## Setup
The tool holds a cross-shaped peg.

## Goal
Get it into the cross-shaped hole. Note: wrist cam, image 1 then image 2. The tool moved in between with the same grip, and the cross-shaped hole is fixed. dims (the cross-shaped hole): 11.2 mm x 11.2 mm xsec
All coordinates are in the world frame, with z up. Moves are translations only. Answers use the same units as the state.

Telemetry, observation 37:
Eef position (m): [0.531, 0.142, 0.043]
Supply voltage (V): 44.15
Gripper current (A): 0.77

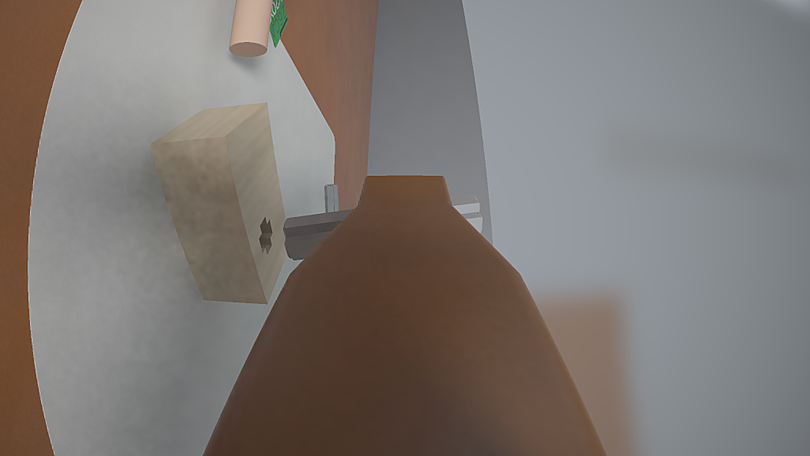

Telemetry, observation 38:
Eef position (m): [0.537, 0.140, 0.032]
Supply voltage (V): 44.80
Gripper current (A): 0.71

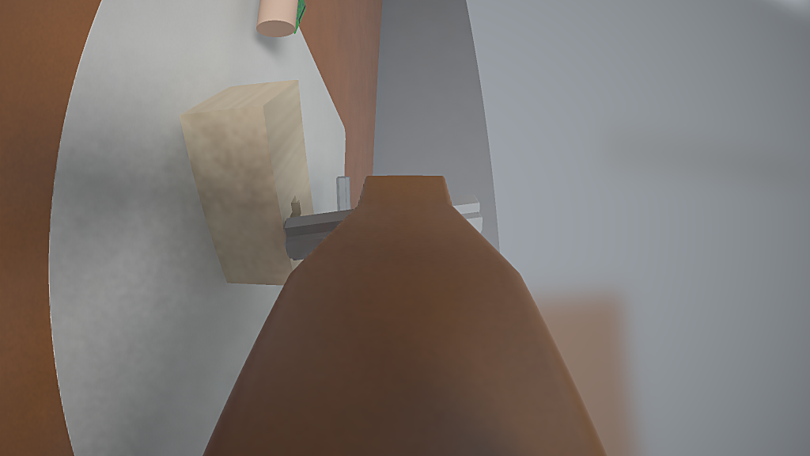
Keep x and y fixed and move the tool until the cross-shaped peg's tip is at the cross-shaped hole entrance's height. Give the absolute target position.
[0.537, 0.140, 0.031]
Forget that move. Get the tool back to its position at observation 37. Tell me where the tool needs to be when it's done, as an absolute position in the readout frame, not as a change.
[0.531, 0.142, 0.043]
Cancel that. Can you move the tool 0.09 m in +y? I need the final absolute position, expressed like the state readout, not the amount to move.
[0.537, 0.230, 0.032]
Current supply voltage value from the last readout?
44.80 V
